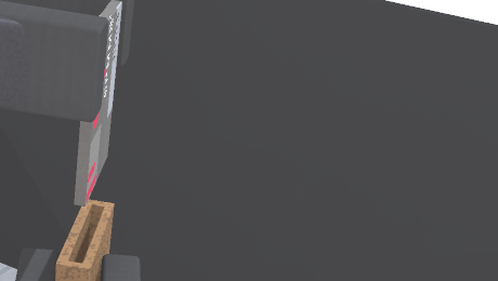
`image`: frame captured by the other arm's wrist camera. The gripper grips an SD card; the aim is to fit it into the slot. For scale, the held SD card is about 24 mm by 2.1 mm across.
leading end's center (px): [91, 179]
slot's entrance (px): [87, 231]
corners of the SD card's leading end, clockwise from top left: [97, 155], [107, 156], [85, 207], [73, 205]
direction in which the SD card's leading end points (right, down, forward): [-0.14, 0.86, 0.48]
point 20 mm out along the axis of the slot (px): [95, 139]
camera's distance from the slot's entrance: 16.2 cm
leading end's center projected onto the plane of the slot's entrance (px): [87, 231]
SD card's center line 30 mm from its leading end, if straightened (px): [105, 25]

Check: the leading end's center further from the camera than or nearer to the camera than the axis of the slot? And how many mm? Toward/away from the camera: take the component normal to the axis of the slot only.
0.0 mm

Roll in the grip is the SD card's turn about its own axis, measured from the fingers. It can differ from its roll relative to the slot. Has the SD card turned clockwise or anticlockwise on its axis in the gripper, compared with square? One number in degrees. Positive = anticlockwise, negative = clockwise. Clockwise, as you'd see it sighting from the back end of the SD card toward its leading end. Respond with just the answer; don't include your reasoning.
0

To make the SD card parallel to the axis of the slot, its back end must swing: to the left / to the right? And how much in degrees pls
0°

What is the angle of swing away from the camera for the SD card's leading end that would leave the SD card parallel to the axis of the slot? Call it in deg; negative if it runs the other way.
0

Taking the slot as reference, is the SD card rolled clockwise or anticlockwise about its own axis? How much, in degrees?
0°
